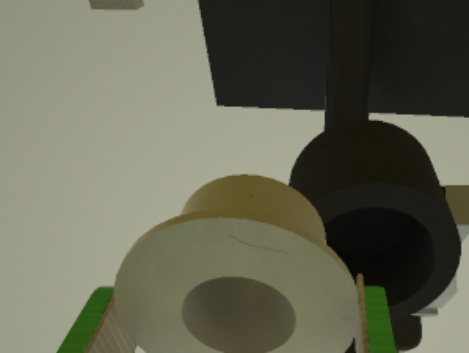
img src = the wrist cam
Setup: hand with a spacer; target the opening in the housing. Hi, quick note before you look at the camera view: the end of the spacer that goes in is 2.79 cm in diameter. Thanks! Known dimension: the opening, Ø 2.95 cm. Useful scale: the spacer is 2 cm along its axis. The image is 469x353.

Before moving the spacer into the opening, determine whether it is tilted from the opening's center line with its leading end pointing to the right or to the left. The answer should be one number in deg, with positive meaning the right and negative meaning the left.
-1
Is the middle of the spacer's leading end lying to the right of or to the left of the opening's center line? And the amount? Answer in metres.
left, 0.0243 m
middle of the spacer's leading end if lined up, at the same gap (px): (372, 291)
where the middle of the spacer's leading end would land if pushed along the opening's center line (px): (258, 215)
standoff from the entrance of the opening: 0.0092 m
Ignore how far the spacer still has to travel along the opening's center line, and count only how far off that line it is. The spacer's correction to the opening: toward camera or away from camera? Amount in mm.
Away from camera, 12.3 mm.
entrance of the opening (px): (369, 264)
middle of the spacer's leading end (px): (252, 241)
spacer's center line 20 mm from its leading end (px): (239, 317)
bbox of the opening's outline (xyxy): [304, 207, 436, 309]
